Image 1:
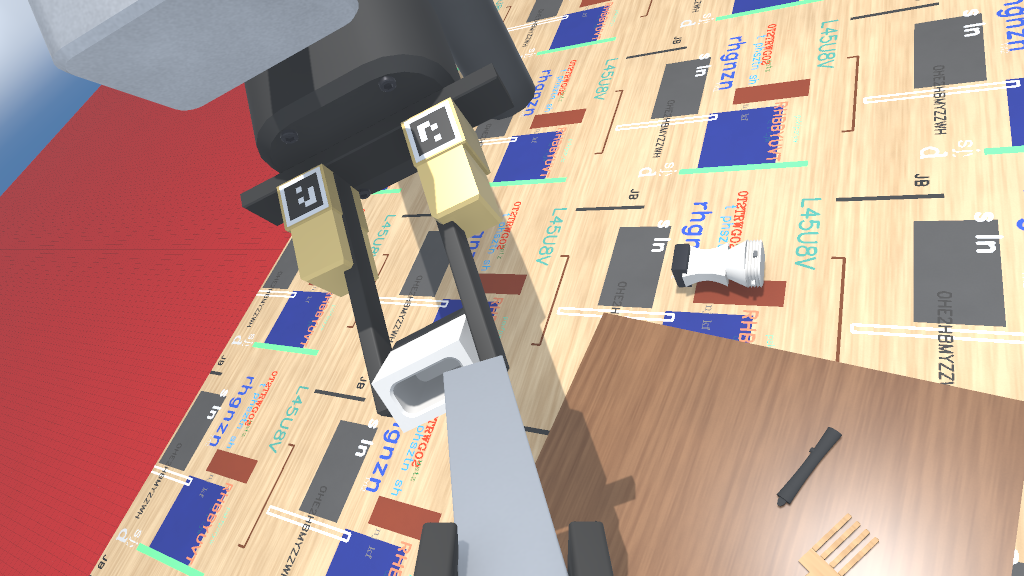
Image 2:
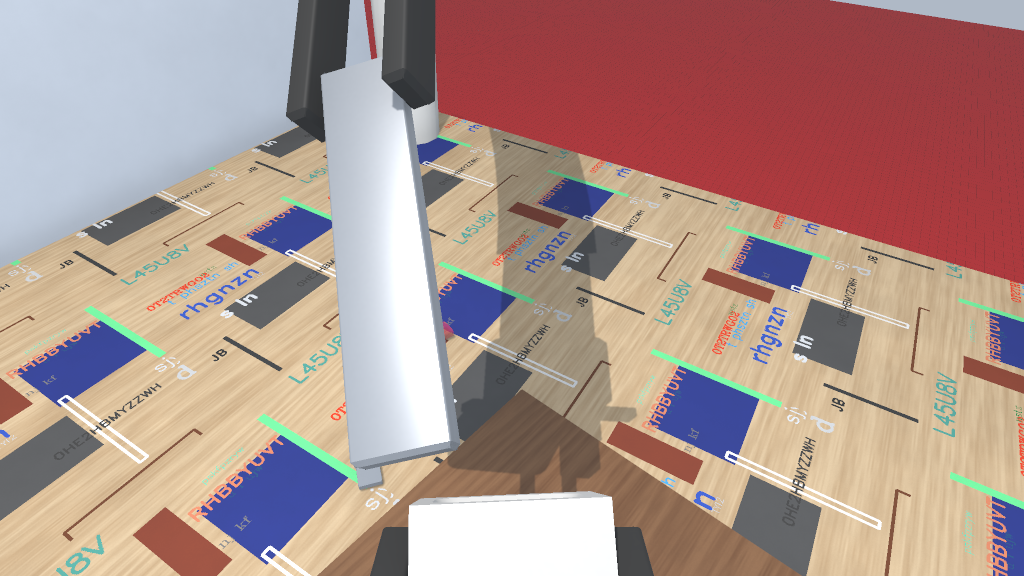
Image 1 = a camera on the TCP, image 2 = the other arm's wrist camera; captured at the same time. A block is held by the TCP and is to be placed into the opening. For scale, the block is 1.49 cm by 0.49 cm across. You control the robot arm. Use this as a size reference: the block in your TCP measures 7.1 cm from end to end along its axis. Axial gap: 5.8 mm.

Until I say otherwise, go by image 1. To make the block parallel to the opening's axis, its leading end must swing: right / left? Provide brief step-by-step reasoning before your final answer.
Leading end at (475, 371)
50 mm back along its center line: (500, 506)
If it were straight, that would be at (446, 499)
The difference has a component of 53.9 px right
At about 6.08 px/mm, that's 53.9 / 6.08 = 8.9 mm
Its tail end leans asin(8.9 / 50) = 10° that way, so its leading end points left
Answer: Right
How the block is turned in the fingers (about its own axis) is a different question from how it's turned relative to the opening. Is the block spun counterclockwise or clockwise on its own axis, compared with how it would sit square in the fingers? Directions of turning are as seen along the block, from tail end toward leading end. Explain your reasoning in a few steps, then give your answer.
Across its leading end, its midline runs from (447, 379) to (502, 362)
Square in the fingers, that would run from (446, 373) to (503, 369)
So it's rolled about 14° counterclockwise
Answer: Counterclockwise
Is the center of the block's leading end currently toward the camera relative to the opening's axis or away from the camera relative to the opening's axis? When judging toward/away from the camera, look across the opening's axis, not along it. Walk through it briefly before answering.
Image 1: leading end at (475, 371), opening at (430, 387)
Image 2: leading end at (406, 459), opening at (508, 497)
Let g be the gap along the axis, d the offset away from image 1's camera, and s the offset to the right in image 1
s ≈ 9.5 mm
In image 1 it looks -7.3 mm out along the axis: 0.47 g + 0.88 d - 0.06 s = -7.3
In image 2 it looks 5.7 mm out along the axis: 1.0 g + 0.04 d + 0.04 s = 5.7
Solving: g = 5.7 mm, d = -10.7 mm
Answer: Toward
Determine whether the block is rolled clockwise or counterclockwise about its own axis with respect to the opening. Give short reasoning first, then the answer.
Across its leading end, its midline runs from (447, 379) to (502, 362)
Matched to the opening, that would run from (450, 385) to (500, 356)
So it's rolled about 14° clockwise
Answer: Clockwise
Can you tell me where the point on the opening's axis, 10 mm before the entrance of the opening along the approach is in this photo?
(423, 406)
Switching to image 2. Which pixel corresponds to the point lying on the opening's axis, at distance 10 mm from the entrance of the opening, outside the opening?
(506, 425)
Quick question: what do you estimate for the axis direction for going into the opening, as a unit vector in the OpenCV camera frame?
[0.04, 0.96, -0.28]
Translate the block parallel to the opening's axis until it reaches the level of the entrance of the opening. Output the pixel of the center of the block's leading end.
(406, 502)
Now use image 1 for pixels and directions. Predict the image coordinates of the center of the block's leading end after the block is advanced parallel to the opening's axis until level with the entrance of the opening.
(477, 361)
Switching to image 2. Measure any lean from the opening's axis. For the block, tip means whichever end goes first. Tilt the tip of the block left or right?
Left
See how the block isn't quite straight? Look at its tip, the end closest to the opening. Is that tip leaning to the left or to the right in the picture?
Right
